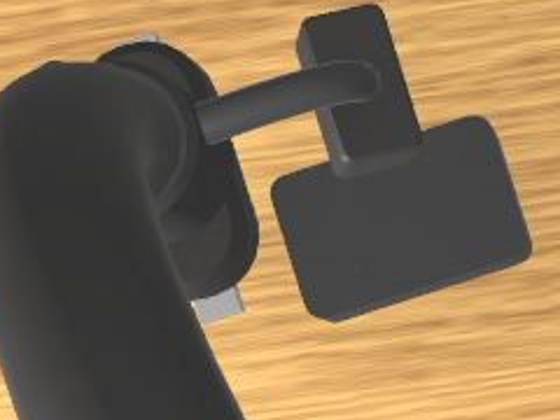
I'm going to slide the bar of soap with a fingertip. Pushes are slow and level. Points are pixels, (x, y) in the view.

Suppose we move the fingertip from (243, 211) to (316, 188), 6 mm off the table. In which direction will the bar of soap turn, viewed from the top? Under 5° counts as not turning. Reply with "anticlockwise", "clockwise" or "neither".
clockwise
